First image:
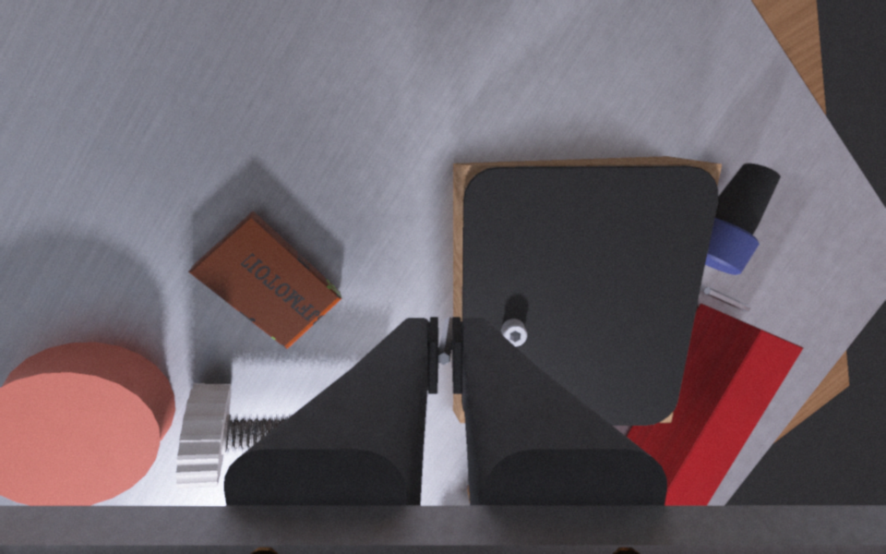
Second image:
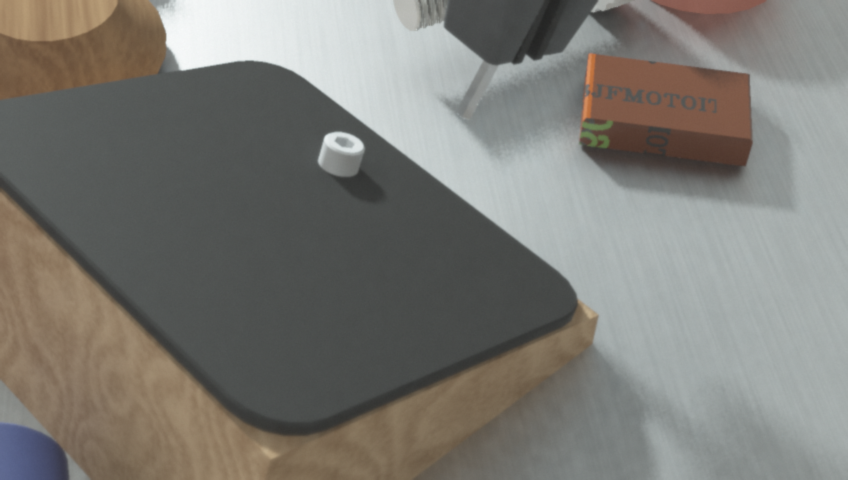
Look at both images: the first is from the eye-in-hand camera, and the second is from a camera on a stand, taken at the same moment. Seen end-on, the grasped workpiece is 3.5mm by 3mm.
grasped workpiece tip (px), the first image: [449, 321]
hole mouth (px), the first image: [515, 336]
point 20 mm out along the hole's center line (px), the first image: [525, 367]
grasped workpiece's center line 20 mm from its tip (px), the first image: [446, 344]
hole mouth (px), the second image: [345, 142]
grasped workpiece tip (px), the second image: [463, 114]
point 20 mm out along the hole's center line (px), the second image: [372, 49]
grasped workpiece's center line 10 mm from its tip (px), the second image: [485, 73]
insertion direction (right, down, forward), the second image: [-0.28, 0.81, 0.52]
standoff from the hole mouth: 7 mm
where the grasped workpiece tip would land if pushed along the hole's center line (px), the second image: [452, 146]
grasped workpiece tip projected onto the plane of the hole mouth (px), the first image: [449, 312]
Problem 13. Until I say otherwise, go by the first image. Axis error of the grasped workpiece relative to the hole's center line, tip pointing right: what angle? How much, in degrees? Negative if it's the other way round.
2
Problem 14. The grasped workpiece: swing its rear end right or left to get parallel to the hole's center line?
right
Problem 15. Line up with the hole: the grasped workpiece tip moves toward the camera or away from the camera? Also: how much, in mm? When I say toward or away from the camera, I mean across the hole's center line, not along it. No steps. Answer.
13 mm away
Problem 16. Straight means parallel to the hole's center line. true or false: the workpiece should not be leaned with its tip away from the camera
true
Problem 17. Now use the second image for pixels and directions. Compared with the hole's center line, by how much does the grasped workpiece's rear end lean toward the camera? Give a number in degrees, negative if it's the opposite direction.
2
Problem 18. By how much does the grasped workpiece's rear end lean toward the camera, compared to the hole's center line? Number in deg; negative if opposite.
2
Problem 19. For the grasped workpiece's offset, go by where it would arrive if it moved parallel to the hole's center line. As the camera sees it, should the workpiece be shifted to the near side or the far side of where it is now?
the near side
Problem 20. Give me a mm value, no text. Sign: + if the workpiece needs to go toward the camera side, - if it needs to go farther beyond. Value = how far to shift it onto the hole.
12
